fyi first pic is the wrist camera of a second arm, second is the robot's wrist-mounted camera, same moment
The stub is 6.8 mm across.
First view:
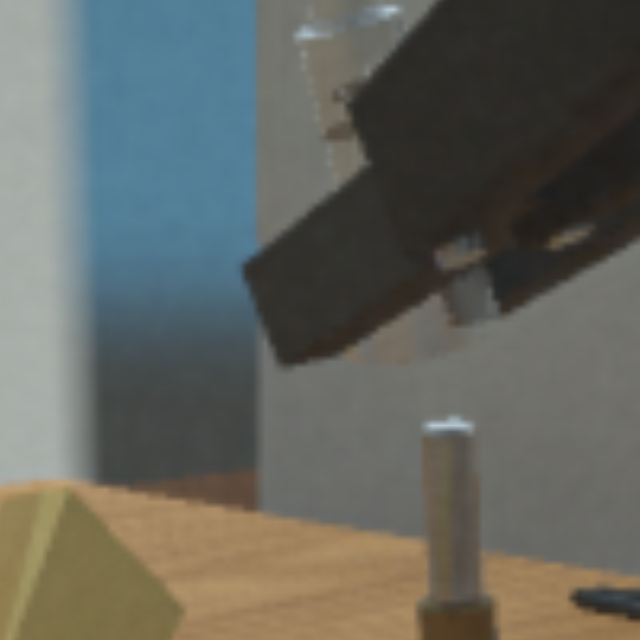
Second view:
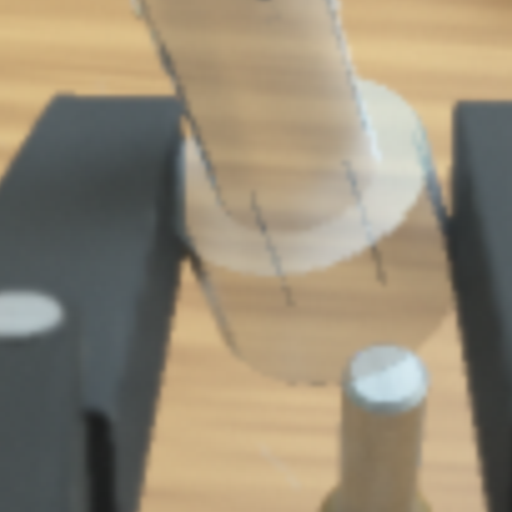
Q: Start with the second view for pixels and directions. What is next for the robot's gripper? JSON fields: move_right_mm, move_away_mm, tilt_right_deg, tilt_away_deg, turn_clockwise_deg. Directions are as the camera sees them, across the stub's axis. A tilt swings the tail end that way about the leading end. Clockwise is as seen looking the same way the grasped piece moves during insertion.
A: {"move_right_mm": 4.0, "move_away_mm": 0.5, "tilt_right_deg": 13, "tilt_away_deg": -1, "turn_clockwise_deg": 0}
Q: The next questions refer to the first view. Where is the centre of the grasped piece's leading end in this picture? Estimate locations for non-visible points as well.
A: (422, 336)
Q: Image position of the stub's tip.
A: (448, 425)
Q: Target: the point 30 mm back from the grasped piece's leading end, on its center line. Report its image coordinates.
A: (363, 86)
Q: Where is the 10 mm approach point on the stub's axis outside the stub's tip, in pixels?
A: (444, 344)
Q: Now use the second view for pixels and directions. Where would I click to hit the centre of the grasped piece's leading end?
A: (335, 285)
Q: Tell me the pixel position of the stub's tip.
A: (385, 373)
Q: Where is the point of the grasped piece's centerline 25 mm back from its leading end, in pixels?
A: (251, 38)
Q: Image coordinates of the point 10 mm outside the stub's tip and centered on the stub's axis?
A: (390, 295)
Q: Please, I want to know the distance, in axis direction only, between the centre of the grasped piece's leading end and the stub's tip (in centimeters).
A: 1.16 cm
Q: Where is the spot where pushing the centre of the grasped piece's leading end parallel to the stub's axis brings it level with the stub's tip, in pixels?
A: (333, 376)
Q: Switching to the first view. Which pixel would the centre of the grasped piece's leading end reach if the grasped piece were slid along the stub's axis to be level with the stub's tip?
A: (427, 432)
